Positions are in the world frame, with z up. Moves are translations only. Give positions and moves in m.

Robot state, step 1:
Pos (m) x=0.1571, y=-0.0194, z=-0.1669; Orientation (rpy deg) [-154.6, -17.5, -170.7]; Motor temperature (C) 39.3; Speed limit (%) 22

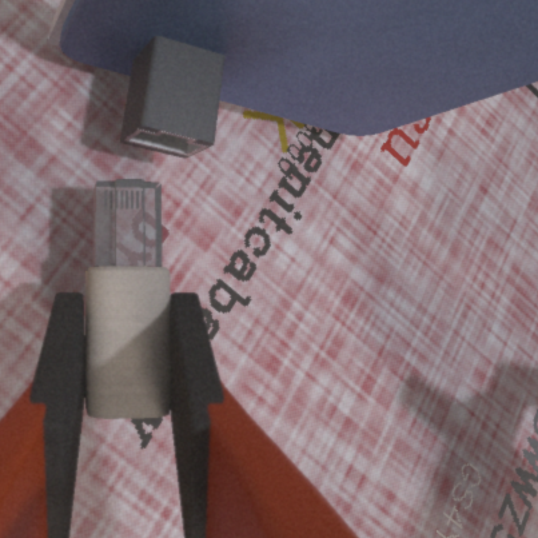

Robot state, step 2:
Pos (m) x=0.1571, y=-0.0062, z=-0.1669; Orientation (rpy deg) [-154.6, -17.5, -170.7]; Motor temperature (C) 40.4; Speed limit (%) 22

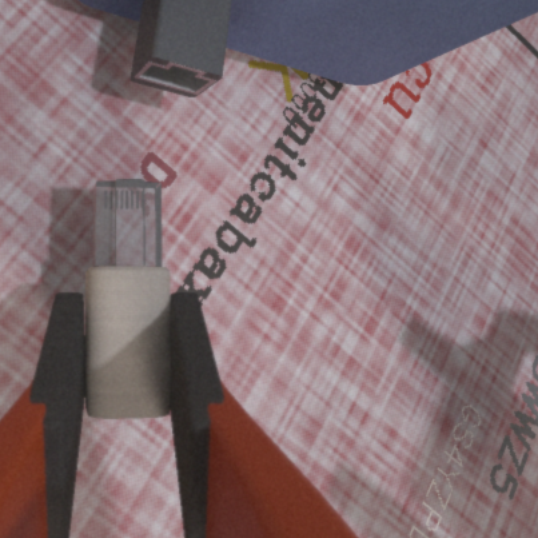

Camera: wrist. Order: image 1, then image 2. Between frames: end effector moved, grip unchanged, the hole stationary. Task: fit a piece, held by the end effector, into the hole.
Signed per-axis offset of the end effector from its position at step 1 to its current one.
x=0.0000, y=0.0132, z=0.0000
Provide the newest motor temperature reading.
40.4 C
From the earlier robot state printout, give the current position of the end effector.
x=0.1571, y=-0.0062, z=-0.1669
